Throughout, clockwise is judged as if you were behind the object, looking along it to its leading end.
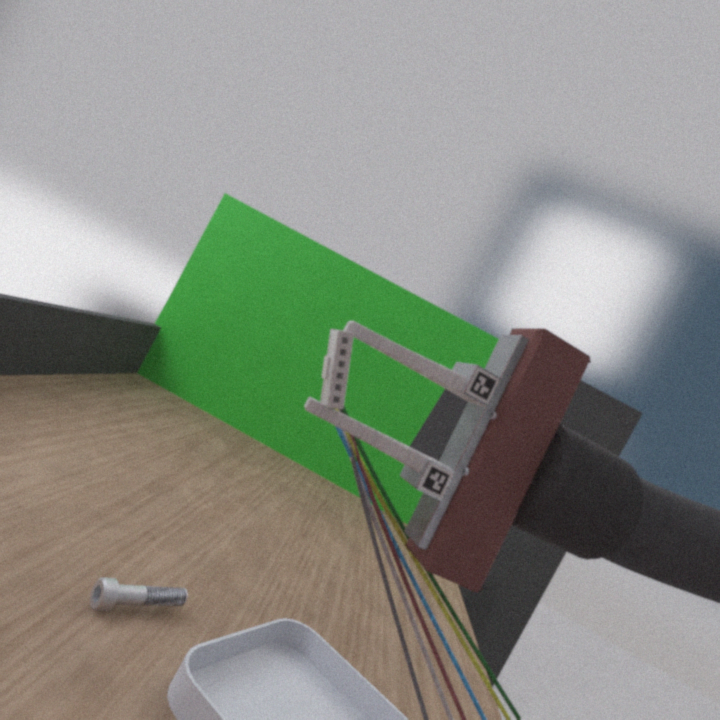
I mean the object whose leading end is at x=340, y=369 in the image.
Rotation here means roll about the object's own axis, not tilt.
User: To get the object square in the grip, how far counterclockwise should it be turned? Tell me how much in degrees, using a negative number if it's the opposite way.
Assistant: +20

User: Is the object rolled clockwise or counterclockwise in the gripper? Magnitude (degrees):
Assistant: 20° clockwise
